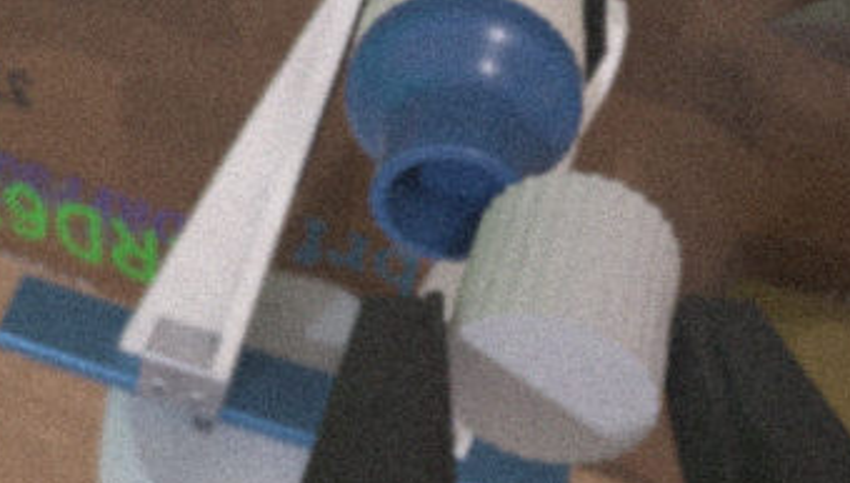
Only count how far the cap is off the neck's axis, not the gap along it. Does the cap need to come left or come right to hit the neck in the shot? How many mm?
Left, 14 mm
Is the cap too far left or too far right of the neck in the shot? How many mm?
Right, 14 mm
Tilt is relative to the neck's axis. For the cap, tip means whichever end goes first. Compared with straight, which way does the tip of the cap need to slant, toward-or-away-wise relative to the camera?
Toward the camera
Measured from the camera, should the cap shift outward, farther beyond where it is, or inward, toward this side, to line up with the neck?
Inward
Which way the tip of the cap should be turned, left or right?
It should be turned to the left.
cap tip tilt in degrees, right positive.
8.8
